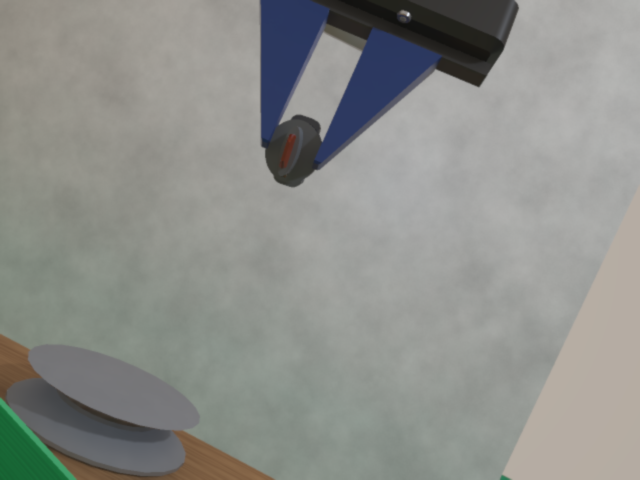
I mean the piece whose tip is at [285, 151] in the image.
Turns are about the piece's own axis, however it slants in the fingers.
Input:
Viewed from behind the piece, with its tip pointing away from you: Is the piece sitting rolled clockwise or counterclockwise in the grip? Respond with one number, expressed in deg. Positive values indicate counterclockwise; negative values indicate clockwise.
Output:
-4
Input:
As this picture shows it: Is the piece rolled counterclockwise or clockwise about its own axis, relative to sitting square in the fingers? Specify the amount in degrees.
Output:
4° counterclockwise
